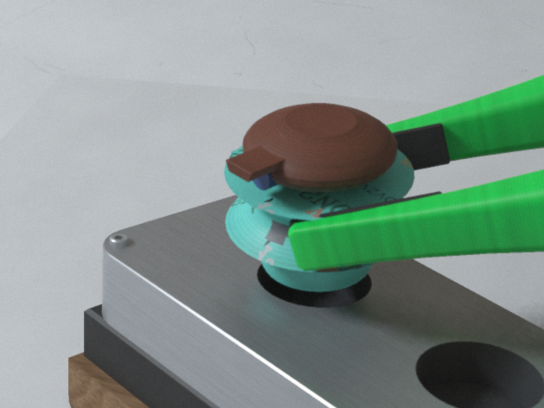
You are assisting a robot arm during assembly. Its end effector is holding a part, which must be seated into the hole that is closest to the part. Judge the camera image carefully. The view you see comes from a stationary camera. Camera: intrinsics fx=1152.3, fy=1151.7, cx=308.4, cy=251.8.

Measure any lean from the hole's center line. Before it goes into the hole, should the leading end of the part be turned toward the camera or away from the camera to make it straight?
toward

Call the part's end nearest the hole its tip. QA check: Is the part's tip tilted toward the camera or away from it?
The tip is tilted 5° away from the camera.

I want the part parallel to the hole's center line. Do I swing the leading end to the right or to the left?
Left

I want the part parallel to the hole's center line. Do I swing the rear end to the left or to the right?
Right
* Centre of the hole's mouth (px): (314, 278)
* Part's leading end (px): (317, 260)
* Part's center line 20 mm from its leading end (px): (318, 186)
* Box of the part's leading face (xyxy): [263, 232, 370, 291]
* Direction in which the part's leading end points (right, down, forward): [-0.02, 0.84, 0.55]
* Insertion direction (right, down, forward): [-0.09, 0.88, 0.47]
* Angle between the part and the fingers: 74°
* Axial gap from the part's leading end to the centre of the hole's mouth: 0.5 cm
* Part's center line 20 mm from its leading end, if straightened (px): (325, 182)
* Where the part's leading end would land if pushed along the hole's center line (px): (315, 277)
